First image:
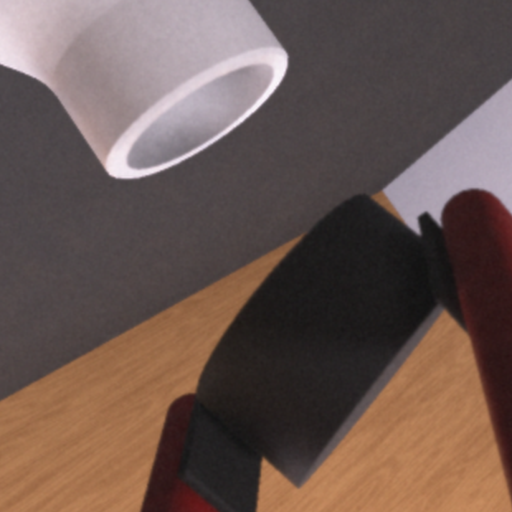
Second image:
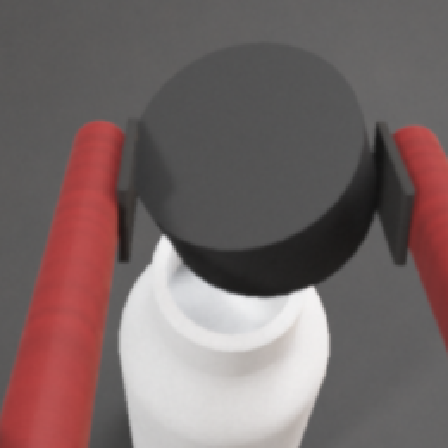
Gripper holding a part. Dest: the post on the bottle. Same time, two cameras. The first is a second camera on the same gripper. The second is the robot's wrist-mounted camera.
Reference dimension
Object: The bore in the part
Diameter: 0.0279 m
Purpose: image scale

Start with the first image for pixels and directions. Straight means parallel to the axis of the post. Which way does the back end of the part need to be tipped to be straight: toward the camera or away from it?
The back end needs to be tipped away from the camera.
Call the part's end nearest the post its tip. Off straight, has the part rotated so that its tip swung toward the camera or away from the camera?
Away from the camera
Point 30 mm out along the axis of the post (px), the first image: (341, 317)
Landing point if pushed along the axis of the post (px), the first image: (179, 141)
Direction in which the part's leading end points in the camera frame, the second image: [0.27, 0.63, 0.73]
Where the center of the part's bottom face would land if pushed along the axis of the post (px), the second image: (258, 264)
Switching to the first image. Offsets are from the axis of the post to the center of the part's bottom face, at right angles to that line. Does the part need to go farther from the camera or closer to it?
Closer to the camera, by 2.7 mm.
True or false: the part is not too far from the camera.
False
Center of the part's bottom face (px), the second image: (269, 193)
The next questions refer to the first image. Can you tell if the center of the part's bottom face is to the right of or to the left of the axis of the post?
Left
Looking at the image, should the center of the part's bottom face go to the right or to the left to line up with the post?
Right
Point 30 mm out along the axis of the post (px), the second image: (239, 178)
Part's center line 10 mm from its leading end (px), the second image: (253, 159)
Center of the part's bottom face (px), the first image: (285, 296)
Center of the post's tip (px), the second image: (230, 270)
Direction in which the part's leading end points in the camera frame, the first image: [-0.77, -0.60, 0.21]
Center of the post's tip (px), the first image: (202, 118)
